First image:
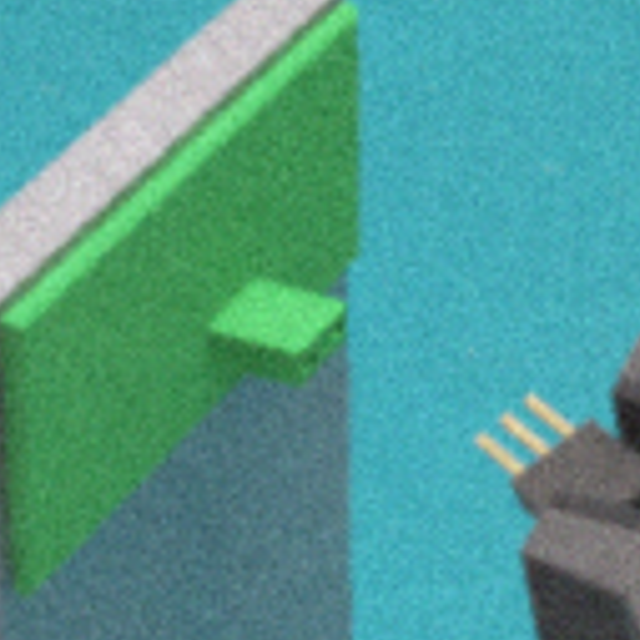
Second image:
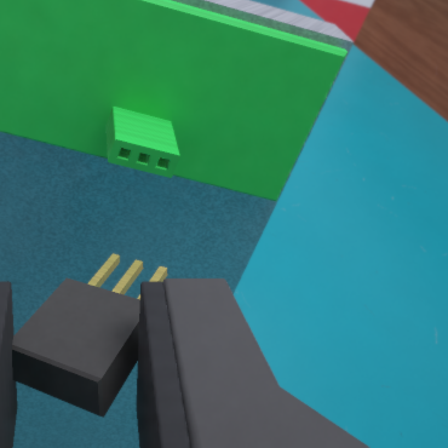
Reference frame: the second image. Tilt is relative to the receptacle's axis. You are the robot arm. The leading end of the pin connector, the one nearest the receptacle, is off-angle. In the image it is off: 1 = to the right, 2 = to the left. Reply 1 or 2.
1

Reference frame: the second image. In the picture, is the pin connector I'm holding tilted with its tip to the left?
No

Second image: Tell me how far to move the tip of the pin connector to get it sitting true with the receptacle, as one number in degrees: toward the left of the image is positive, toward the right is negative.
27.3°

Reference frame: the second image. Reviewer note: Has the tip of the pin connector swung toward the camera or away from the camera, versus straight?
The tip has swung 11.9° away from the camera.

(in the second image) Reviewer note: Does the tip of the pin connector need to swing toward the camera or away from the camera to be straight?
The tip needs to swing 11.9° toward the camera.

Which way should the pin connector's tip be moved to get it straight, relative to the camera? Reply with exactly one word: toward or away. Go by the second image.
toward

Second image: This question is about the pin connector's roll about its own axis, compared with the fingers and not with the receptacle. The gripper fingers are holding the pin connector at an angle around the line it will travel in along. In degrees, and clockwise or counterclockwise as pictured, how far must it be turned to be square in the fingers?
3.5 degrees, clockwise

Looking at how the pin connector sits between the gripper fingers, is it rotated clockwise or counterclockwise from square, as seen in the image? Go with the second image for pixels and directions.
Counterclockwise

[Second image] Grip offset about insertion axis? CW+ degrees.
-3.5°

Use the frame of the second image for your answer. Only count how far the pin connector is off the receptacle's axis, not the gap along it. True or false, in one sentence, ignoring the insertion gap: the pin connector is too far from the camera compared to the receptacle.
True, it is too far from the camera.

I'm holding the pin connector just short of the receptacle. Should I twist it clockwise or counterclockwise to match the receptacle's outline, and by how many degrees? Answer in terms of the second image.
Clockwise, 21.7 degrees.

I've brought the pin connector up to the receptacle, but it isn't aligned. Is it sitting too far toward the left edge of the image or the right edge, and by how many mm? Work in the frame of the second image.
The left edge, 2.8 mm

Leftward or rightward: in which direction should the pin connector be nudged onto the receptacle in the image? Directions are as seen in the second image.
Rightward
